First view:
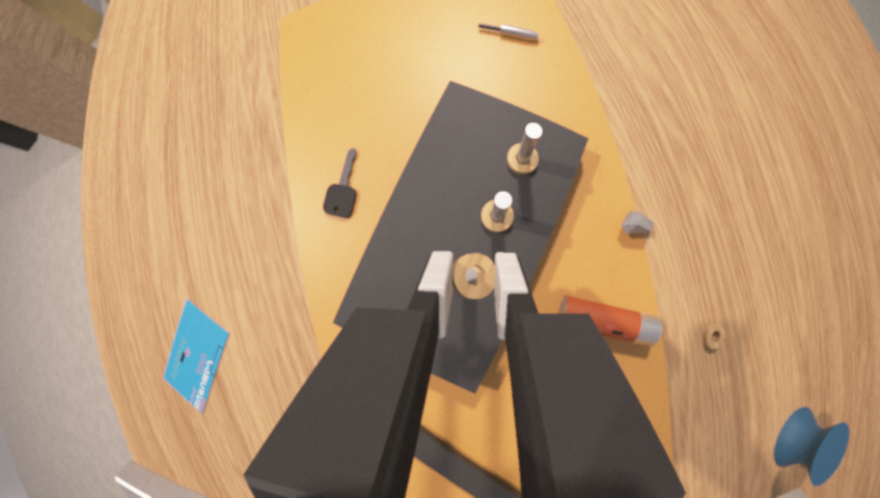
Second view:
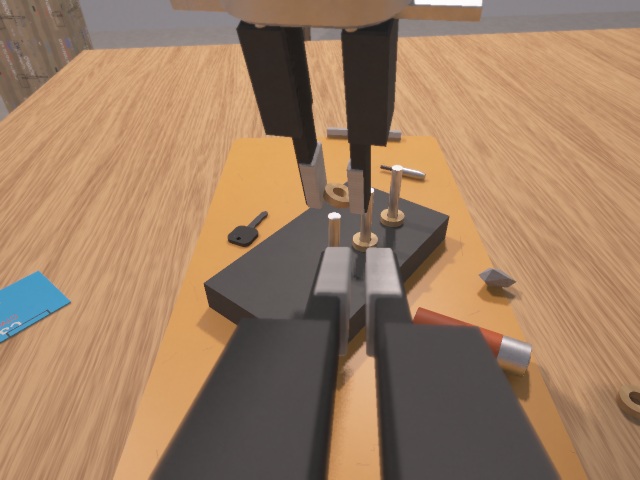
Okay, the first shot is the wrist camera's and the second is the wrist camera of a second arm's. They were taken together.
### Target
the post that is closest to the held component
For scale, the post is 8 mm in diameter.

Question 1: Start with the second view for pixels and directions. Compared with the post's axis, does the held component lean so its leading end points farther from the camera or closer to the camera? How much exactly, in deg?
3° farther
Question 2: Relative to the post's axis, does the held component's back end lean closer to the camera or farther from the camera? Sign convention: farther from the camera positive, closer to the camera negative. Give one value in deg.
-3
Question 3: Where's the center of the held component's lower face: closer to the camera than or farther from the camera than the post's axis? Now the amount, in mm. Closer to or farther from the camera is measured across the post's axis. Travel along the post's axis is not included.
0.4 mm closer
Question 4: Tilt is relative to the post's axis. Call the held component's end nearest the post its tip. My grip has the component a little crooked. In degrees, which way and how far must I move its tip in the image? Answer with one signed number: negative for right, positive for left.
-18°
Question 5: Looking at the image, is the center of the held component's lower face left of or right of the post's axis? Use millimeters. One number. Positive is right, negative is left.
1.6
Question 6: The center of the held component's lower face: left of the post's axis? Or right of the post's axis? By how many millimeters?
1.6 mm right
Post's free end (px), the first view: x=468, y=276
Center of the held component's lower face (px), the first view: x=471, y=276
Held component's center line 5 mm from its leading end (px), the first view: x=475, y=276
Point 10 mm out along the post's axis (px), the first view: x=468, y=276
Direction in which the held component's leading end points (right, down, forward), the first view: [-0.23, 0.08, 0.97]
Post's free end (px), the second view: x=334, y=216
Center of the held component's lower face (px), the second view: x=336, y=198
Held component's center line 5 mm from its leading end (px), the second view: x=339, y=192
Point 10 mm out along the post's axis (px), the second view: x=334, y=203
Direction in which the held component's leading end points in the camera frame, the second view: [-0.29, 0.71, 0.64]
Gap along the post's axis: 13.3 mm
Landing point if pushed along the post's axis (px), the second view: x=336, y=216
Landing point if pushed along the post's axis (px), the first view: x=472, y=276
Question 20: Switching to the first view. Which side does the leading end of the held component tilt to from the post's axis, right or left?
Left
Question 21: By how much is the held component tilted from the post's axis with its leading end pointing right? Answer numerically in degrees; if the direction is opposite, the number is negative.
-18
